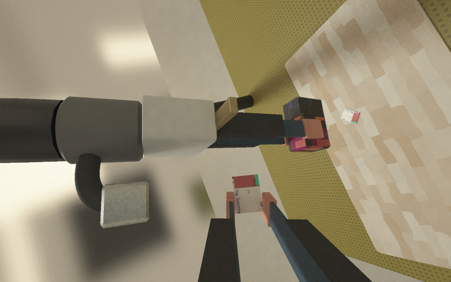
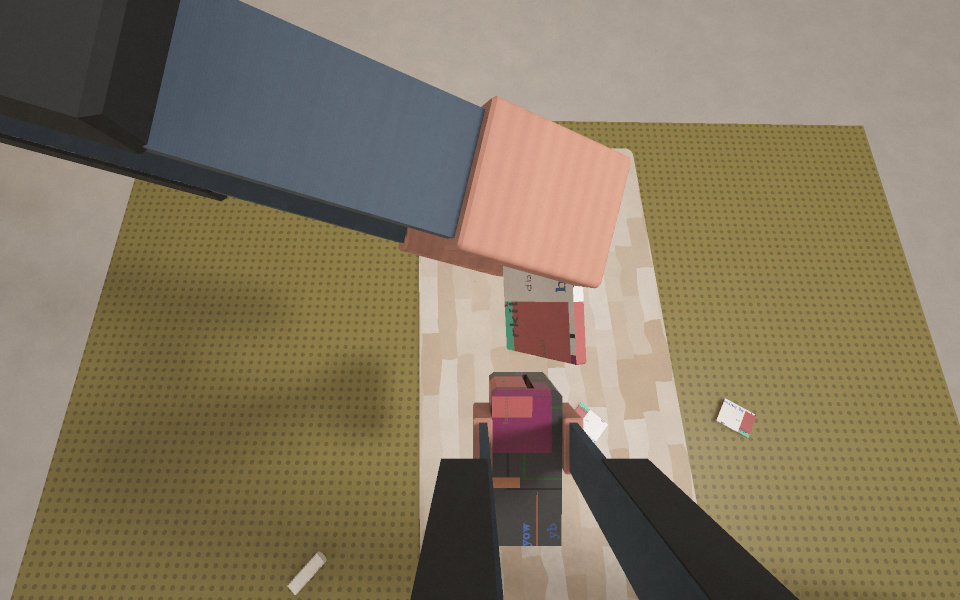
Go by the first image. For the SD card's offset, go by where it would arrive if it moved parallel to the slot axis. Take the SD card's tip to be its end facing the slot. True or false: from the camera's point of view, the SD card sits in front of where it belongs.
True
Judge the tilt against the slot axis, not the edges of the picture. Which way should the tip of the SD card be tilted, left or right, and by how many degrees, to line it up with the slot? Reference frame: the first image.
Right, 2 degrees
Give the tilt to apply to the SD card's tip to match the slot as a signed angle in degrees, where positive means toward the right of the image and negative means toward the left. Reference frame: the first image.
+2°
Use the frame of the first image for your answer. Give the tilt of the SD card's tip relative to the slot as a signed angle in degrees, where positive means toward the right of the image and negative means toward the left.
-2°
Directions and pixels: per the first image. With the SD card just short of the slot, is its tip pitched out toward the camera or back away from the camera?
Back away from the camera
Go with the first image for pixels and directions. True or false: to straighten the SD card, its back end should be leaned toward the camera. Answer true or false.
false
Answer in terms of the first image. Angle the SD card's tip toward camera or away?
toward
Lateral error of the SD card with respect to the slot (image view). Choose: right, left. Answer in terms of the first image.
Left
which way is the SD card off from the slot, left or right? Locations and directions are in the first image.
left
